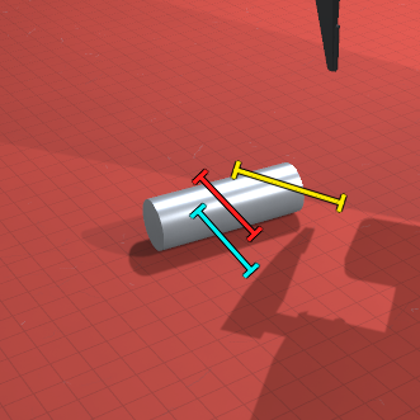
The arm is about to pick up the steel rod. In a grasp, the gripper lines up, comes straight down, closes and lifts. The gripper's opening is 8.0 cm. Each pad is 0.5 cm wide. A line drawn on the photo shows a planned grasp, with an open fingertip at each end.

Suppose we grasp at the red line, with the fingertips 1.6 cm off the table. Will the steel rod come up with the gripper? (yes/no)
yes
